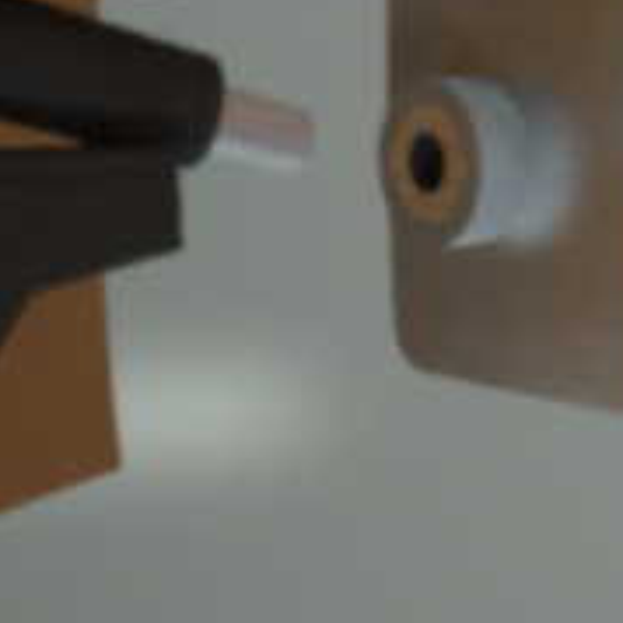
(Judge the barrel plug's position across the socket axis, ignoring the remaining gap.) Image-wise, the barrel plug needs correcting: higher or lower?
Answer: Lower
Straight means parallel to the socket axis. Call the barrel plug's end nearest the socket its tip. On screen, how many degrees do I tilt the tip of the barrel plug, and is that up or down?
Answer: 14°, up
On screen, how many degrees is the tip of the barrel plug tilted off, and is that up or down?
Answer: 14°, down
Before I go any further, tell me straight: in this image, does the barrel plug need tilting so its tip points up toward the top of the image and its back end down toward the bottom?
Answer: Yes
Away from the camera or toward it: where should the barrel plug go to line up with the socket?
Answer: Away from it
